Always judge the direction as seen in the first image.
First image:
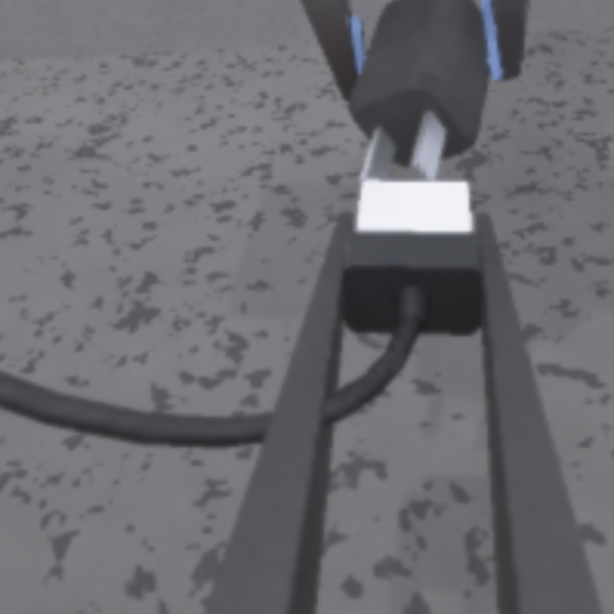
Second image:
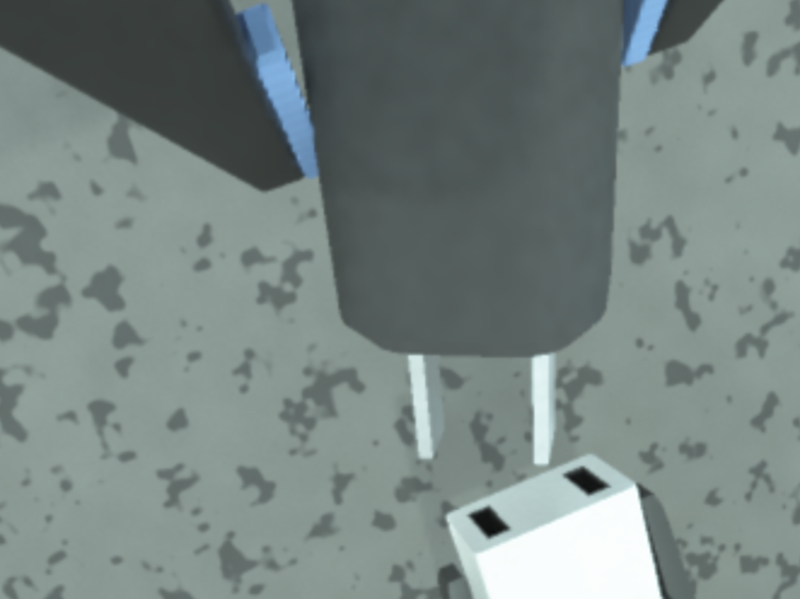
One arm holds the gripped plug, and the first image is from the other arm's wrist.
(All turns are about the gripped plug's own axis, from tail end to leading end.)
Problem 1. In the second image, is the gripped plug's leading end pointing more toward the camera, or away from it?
Away
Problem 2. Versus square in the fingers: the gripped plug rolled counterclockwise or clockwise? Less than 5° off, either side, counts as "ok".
Counterclockwise
